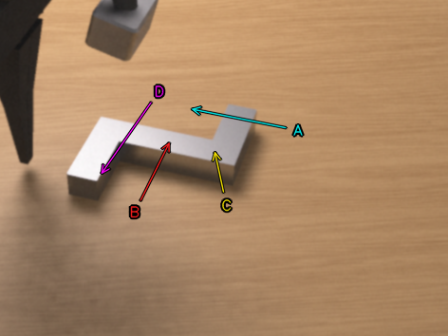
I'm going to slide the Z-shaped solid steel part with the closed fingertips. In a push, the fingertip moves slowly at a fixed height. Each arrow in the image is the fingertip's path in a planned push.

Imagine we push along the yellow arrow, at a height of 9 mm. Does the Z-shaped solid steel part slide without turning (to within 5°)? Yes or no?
No
